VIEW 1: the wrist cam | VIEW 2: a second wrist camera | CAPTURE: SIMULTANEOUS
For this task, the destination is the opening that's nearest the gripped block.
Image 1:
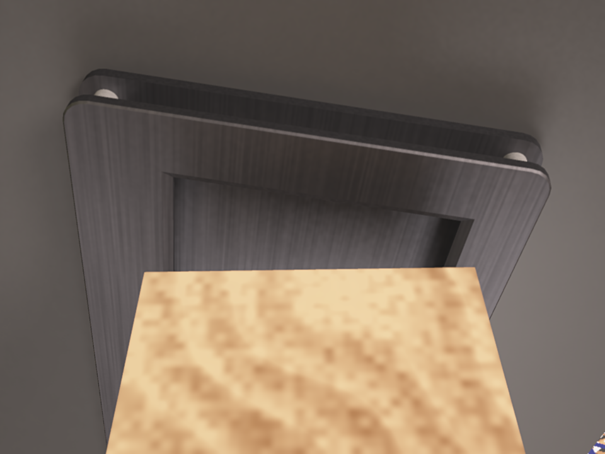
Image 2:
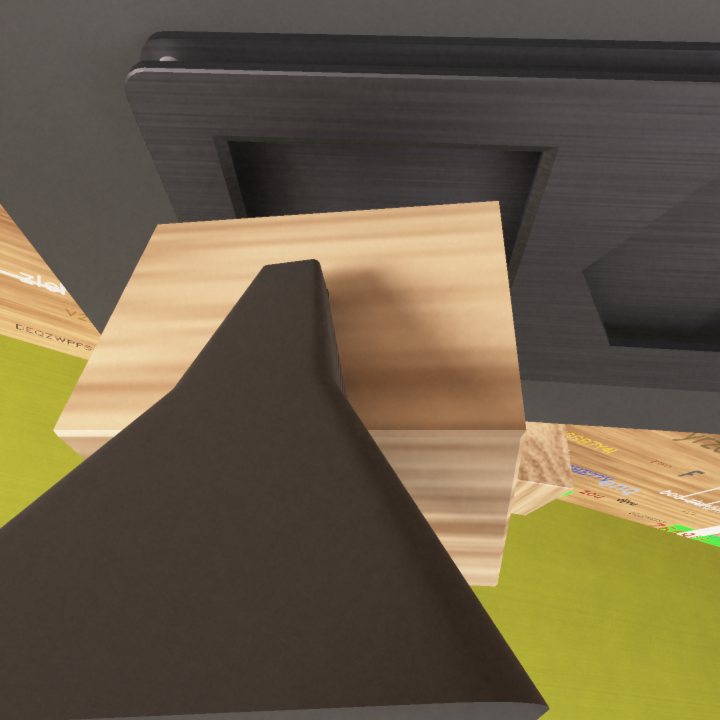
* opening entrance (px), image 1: [299, 299]
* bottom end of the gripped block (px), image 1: [309, 365]
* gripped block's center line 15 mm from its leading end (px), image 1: [311, 434]
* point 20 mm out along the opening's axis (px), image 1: [290, 373]
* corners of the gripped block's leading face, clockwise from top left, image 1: [148, 272], [470, 267], [431, 436], [187, 439]
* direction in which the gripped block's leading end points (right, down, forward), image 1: [-0.01, -0.68, 0.73]
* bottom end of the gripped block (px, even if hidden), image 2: [347, 326]
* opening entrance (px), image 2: [380, 260]
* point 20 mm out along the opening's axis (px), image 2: [374, 333]
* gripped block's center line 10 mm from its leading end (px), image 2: [342, 366]
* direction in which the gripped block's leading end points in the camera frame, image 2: [0.09, -0.79, 0.61]
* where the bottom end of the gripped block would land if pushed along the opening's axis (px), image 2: [357, 249]
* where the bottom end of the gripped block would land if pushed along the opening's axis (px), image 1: [317, 286]
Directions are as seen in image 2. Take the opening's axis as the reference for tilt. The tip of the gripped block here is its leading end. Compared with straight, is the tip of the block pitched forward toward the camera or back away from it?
The tip is pitched back away from the camera.
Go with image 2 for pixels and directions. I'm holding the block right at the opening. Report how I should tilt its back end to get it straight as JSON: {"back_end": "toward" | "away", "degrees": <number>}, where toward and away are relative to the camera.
{"back_end": "away", "degrees": 5.9}
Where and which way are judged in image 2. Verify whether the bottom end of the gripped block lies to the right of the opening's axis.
no
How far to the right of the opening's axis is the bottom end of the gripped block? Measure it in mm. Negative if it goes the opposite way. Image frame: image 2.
-5.4
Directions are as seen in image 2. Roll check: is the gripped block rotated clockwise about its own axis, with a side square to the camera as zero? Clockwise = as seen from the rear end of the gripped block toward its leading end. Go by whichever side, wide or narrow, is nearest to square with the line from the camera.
no
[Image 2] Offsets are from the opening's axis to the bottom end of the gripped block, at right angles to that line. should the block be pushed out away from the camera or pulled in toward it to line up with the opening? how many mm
pushed out away from the camera, 2.9 mm
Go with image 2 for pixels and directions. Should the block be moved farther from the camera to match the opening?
Yes
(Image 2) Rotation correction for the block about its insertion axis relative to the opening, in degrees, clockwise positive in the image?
+7.5
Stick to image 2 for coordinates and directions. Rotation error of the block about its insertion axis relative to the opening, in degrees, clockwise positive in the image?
-7.5
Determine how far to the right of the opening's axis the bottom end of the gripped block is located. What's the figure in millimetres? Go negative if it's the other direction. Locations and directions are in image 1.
+3.6
